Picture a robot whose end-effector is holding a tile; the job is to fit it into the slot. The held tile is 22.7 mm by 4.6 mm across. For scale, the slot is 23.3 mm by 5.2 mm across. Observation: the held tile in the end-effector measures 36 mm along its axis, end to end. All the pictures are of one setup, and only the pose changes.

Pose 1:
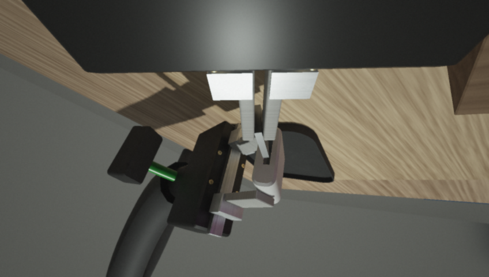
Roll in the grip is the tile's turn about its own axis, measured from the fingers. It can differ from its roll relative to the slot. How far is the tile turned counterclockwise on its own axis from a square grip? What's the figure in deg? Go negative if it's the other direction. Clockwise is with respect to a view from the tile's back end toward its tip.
0
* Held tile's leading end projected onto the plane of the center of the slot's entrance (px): [266, 149]
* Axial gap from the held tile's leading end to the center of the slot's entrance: 0.0081 m

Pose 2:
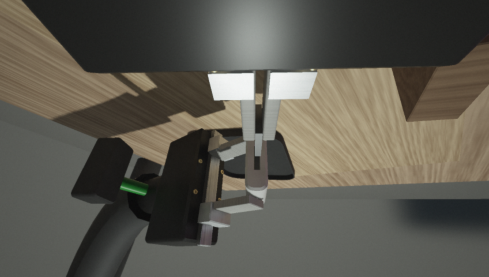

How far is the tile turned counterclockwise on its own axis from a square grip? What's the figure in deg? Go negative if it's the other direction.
0
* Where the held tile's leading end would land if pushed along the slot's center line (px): [257, 154]
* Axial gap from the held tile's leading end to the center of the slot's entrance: 0.0188 m

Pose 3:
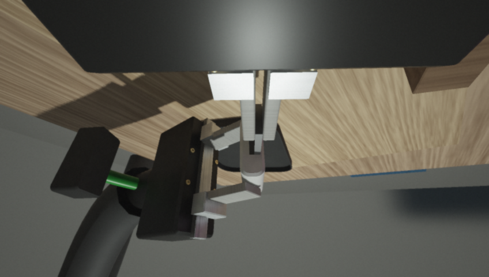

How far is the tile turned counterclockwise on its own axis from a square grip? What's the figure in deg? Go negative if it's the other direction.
0
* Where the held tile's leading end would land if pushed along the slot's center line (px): [257, 142]
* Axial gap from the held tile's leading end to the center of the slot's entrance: 0.0014 m

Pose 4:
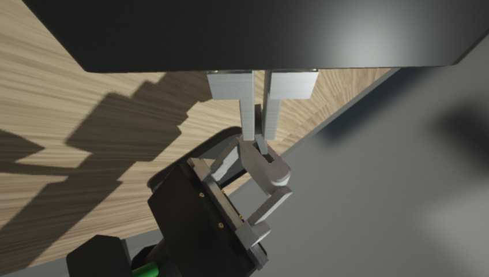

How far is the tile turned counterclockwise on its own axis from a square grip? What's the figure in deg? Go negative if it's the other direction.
+1
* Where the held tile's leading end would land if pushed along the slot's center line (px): [263, 148]
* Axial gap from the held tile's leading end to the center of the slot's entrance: 0.0124 m

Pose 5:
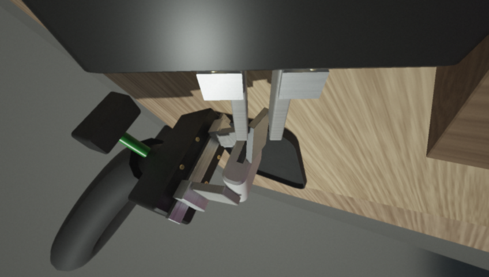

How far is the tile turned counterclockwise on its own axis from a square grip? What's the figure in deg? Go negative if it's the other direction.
-30
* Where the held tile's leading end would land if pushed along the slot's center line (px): [256, 153]
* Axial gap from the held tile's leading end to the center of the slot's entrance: 0.0026 m

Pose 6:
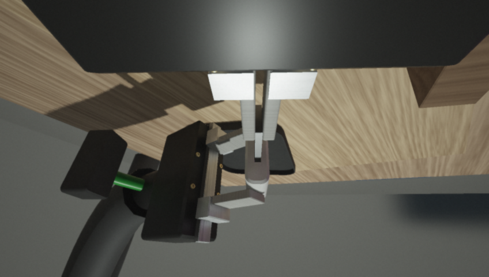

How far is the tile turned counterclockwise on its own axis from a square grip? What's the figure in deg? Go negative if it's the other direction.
0
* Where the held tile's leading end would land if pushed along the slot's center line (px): [257, 149]
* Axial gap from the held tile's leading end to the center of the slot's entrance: 0.0062 m

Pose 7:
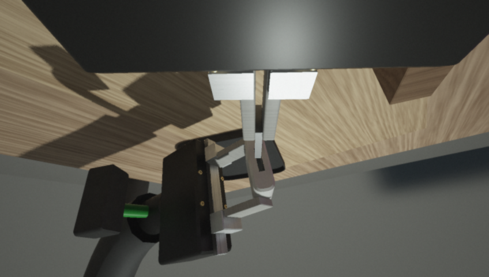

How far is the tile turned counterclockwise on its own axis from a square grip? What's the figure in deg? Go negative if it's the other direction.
0
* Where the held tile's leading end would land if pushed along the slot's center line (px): [257, 158]
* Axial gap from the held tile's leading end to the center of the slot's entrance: 0.0244 m

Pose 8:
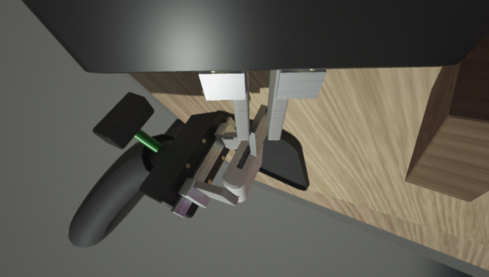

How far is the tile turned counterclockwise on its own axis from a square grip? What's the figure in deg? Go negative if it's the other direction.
-23
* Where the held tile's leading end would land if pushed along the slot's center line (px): [259, 153]
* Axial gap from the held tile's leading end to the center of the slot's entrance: 0.0180 m
